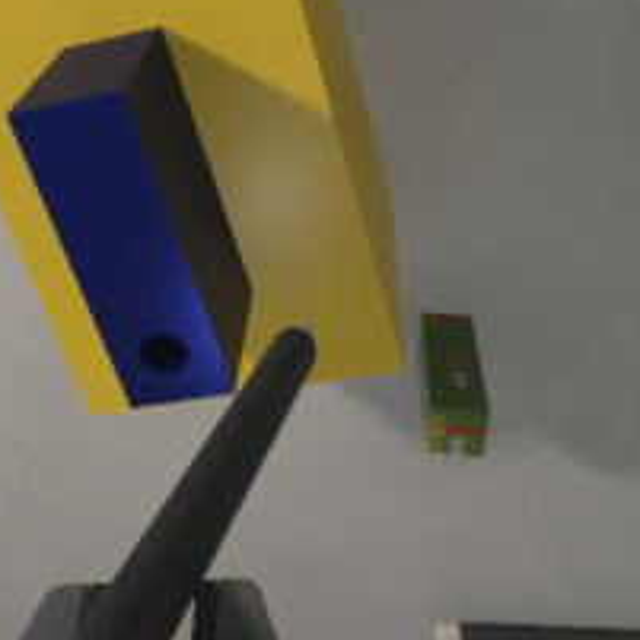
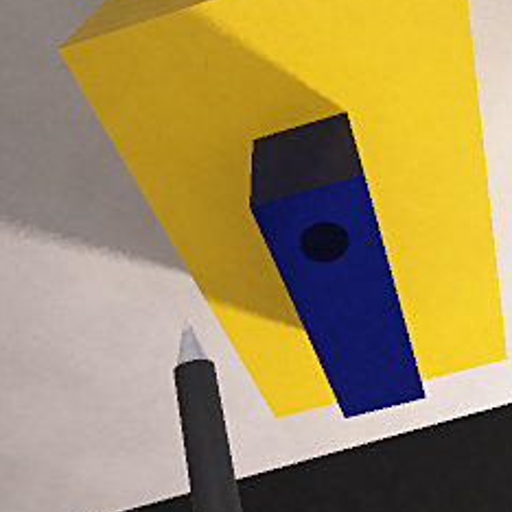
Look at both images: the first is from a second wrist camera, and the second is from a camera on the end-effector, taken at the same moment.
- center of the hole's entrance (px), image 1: [164, 354]
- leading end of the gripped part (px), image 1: [309, 324]
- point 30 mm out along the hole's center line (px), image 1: [122, 491]
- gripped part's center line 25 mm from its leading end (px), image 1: [273, 387]
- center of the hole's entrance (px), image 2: [324, 242]
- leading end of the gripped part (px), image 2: [186, 320]
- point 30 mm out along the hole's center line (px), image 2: [338, 347]
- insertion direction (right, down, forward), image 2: [-0.11, -0.63, 0.77]
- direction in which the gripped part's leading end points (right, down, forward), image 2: [-0.28, -0.83, 0.48]
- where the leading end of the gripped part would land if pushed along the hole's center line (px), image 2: [188, 304]
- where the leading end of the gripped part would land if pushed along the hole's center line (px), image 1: [311, 305]

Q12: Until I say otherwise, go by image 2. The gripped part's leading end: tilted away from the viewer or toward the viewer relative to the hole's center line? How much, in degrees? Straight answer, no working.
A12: toward, 19°

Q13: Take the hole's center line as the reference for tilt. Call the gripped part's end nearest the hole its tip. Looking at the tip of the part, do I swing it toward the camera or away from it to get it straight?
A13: Away

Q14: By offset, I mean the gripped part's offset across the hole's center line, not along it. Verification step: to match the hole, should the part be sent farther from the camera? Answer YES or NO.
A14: NO

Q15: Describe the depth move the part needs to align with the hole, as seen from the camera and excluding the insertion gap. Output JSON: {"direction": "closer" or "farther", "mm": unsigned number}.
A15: {"direction": "closer", "mm": 17.9}

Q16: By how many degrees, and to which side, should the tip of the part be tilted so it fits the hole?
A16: 13° to the right

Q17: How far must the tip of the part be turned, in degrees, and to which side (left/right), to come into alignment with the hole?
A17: 13 degrees, right

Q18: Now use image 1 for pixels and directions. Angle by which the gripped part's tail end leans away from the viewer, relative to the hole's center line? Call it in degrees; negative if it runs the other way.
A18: -18
